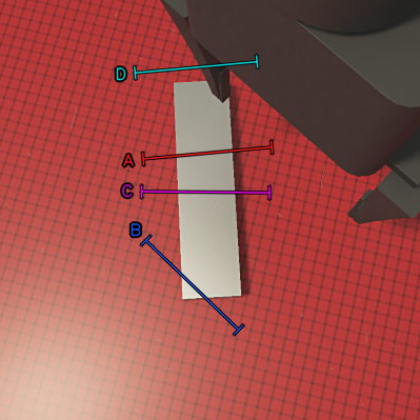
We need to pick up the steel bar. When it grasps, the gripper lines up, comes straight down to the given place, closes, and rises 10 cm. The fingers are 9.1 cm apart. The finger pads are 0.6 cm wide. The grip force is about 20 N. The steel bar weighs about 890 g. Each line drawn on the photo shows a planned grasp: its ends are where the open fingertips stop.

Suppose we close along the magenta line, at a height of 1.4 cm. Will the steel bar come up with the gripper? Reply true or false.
true
